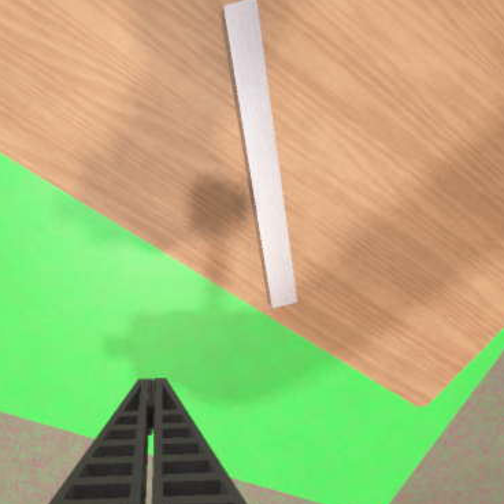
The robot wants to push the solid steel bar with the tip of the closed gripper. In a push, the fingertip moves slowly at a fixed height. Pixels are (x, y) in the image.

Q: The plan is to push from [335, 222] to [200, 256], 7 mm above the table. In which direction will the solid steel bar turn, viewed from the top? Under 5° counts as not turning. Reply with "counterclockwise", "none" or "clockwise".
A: clockwise
